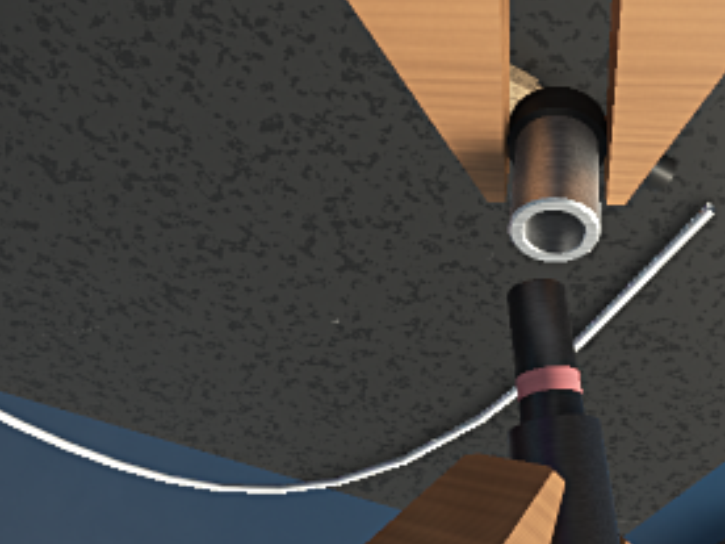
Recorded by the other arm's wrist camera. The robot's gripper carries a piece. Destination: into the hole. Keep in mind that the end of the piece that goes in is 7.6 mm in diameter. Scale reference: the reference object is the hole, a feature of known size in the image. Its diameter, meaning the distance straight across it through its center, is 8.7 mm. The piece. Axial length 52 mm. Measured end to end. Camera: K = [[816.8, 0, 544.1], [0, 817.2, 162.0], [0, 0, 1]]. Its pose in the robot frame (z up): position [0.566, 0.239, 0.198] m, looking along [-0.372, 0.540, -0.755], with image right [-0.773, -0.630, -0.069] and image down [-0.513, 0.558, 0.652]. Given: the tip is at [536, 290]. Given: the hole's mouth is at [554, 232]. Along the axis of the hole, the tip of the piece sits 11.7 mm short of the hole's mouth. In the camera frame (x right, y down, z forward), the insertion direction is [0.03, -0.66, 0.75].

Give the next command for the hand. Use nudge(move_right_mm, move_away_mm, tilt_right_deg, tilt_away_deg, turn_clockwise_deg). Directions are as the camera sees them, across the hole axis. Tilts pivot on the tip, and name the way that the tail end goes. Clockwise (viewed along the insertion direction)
nudge(2.1, 1.3, -9, -16, 0)
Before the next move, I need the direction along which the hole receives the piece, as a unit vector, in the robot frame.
[0.03, 0.02, -1.00]
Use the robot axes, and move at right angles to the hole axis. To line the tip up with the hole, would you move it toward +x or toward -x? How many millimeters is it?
-x, 2.5 mm
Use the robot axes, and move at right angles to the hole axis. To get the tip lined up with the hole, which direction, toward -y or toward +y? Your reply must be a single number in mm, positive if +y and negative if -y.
-0.2
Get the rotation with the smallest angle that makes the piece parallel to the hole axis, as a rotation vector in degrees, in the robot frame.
[7, 17, 1]
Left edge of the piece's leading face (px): [506, 294]
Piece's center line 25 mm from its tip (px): [562, 495]
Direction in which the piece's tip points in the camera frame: [-0.12, -0.83, 0.54]
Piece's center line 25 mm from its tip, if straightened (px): [526, 474]
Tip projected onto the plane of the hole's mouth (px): [539, 225]
